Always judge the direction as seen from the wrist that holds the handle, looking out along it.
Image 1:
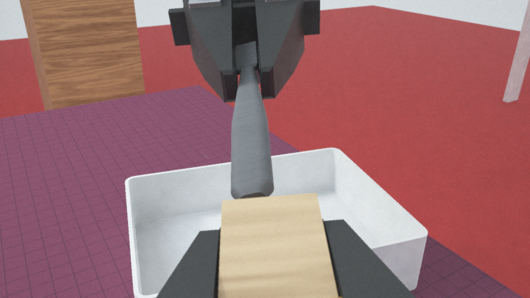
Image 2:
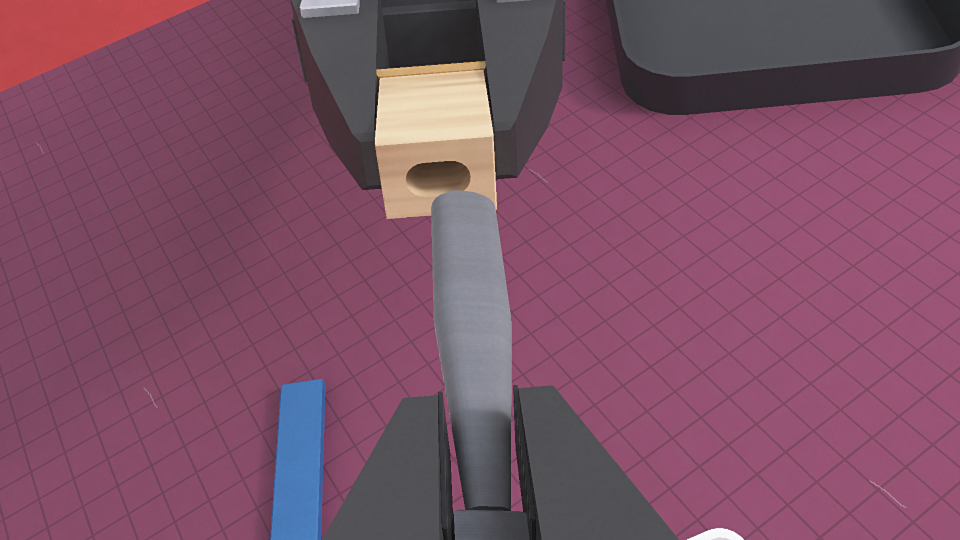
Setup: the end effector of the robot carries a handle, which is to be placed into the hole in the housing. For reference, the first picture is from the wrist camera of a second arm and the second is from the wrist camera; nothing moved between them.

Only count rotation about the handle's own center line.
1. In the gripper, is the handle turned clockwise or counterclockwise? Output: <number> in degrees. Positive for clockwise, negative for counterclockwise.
11
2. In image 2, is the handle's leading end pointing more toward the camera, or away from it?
Away
